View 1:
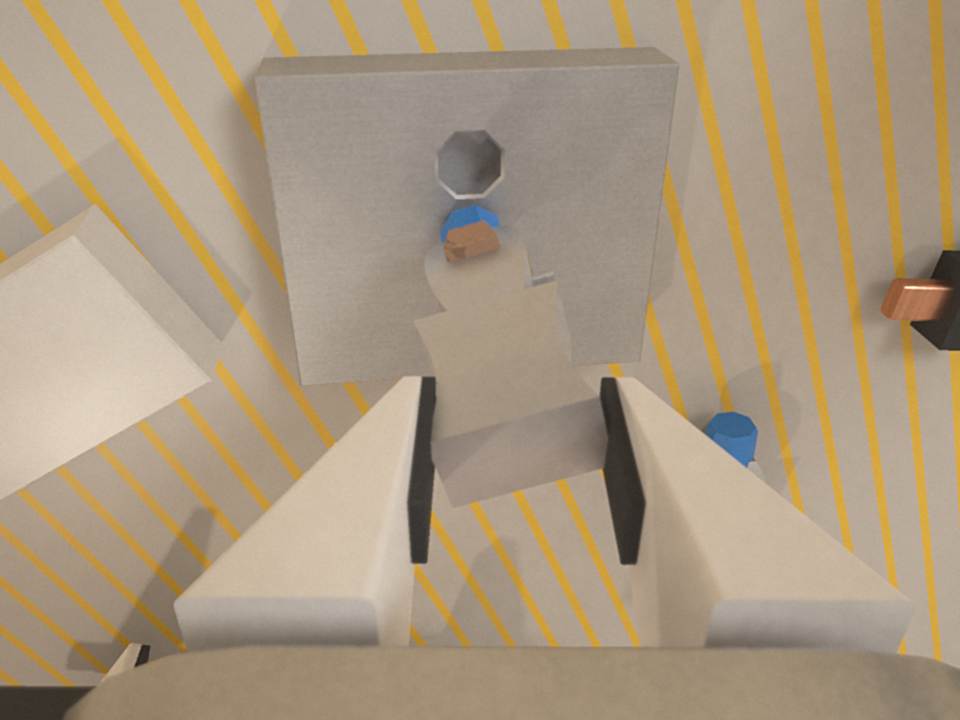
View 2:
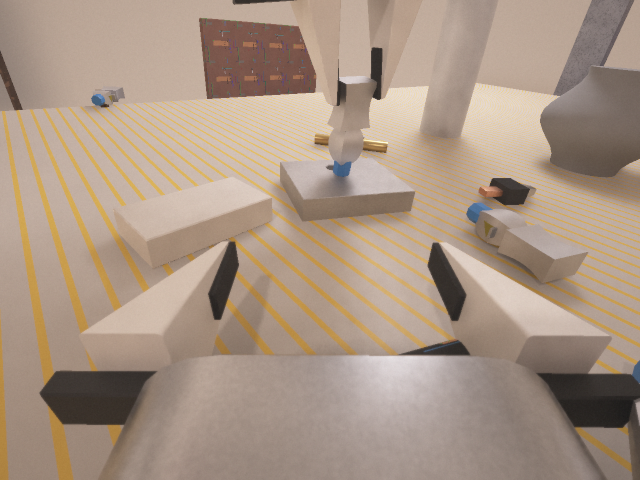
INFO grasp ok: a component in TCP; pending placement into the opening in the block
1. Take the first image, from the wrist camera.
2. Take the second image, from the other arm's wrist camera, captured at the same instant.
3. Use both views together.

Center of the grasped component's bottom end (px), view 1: (470, 230)
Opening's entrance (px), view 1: (470, 165)
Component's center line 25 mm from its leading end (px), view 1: (487, 304)
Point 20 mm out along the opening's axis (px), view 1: (484, 205)
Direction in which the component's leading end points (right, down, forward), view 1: [-0.13, -0.63, 0.76]
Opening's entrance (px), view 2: (334, 167)
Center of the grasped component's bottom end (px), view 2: (341, 173)
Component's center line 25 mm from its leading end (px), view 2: (346, 138)
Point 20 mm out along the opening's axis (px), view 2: (337, 140)
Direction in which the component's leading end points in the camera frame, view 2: [-0.10, 0.78, 0.61]
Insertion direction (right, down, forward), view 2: [-0.07, 0.85, 0.52]
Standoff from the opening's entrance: 0.8 mm
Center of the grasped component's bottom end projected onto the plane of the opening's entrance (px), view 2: (341, 174)
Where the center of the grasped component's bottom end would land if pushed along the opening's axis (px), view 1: (470, 228)
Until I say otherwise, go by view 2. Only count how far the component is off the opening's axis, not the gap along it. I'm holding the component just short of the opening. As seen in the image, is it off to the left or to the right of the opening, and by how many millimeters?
To the right, 4.9 mm
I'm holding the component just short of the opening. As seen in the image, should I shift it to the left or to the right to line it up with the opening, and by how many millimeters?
To the left, 4.9 mm
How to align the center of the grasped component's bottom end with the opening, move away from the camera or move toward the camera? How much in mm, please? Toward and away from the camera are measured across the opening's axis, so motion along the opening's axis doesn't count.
11.9 mm away
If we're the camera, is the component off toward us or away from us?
toward us
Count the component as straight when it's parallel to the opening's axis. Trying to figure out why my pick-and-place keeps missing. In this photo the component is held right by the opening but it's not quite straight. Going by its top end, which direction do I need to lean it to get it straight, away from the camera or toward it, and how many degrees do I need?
Away from the camera, 6°
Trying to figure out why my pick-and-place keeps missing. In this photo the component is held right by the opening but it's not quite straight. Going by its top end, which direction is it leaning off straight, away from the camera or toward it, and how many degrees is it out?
Toward the camera, 6°
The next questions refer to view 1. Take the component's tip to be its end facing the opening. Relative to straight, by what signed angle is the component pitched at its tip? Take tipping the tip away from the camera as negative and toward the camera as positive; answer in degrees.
+6°
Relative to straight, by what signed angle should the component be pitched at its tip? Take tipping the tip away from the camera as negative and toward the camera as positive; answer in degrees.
-6°
